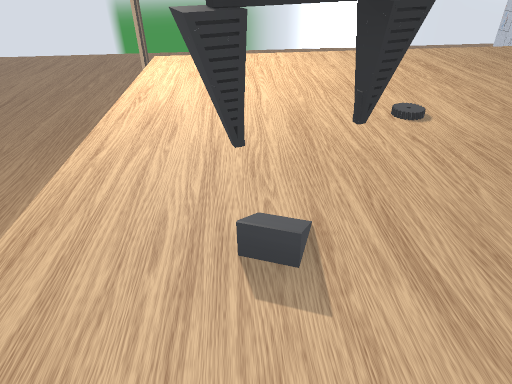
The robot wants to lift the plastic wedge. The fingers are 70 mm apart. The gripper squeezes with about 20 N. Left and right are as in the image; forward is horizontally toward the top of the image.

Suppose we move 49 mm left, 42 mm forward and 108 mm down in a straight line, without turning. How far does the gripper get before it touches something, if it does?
About 108 mm
